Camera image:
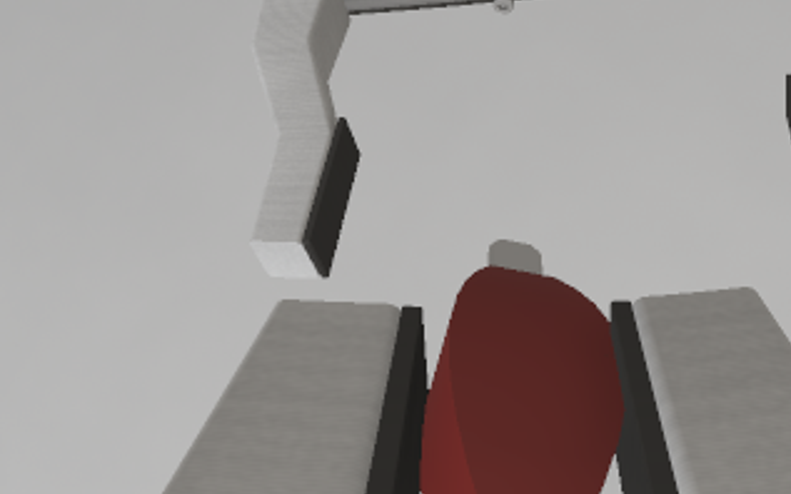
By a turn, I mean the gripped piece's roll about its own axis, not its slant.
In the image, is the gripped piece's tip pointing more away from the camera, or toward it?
away

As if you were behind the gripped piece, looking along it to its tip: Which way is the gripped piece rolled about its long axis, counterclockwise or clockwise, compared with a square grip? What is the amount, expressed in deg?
clockwise, 15°

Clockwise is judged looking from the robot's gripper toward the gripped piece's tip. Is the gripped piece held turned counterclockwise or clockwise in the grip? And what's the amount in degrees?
clockwise, 15°

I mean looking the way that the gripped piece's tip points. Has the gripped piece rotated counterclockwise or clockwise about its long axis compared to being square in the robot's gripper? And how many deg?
clockwise, 15°

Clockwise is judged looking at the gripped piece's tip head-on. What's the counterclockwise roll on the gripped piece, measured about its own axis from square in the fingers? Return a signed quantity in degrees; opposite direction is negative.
15
